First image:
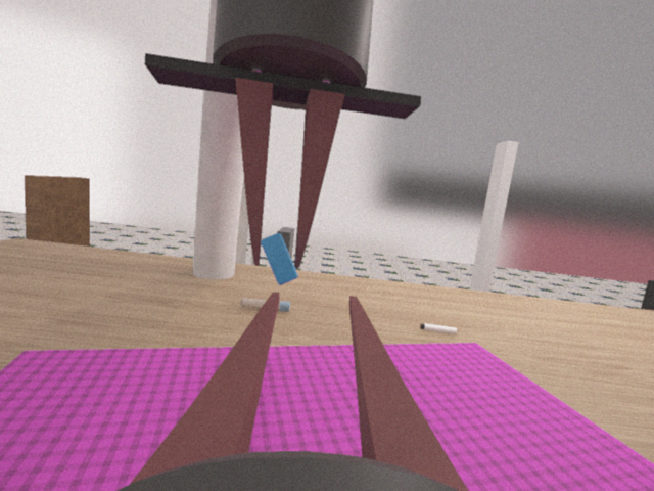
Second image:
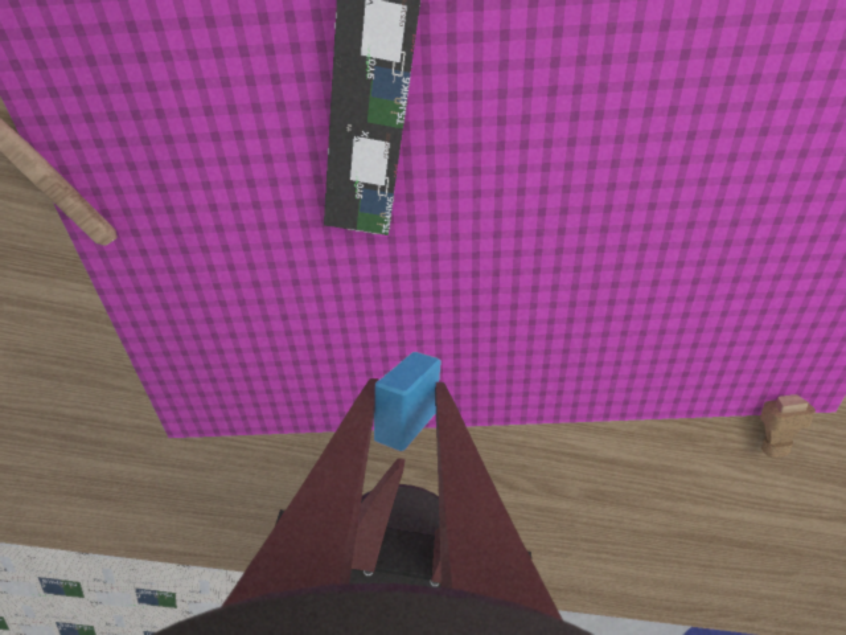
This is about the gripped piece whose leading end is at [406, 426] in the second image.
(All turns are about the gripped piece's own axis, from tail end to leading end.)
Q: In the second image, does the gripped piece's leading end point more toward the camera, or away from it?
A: away
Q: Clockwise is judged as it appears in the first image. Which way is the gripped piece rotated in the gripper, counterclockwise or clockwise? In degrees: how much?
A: counterclockwise, 27°
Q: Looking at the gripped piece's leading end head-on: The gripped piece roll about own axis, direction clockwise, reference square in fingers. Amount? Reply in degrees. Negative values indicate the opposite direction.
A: -27
